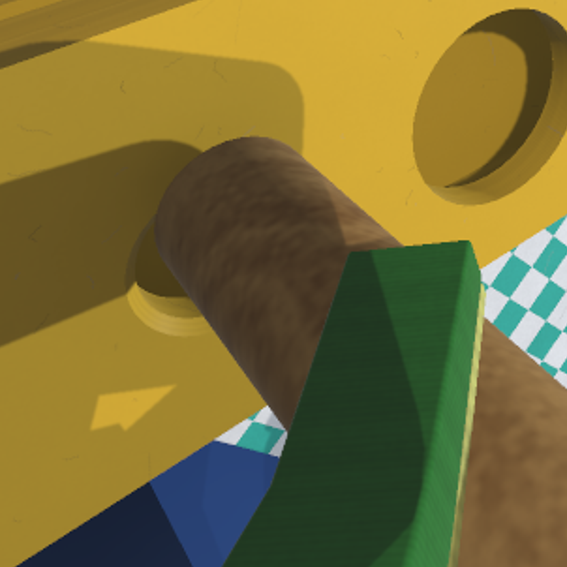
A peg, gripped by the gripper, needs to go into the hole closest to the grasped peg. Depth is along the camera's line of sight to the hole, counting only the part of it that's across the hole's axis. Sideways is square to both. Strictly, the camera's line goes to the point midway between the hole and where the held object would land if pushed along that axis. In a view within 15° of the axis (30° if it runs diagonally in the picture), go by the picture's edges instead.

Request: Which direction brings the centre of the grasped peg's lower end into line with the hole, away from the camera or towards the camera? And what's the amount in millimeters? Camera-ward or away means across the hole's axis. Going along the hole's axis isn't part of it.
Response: Away, 9.9 mm

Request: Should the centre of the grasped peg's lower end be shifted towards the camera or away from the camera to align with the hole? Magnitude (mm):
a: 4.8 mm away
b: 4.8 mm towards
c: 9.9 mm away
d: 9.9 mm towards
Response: c
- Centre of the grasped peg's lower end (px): (237, 210)
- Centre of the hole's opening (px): (219, 256)
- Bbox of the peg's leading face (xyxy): [154, 136, 311, 283]
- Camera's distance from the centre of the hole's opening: 14.2 cm
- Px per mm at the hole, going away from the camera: 5.2
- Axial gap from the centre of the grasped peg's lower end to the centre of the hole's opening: 7.1 mm
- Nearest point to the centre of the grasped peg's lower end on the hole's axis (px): (238, 280)
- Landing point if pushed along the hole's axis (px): (217, 188)
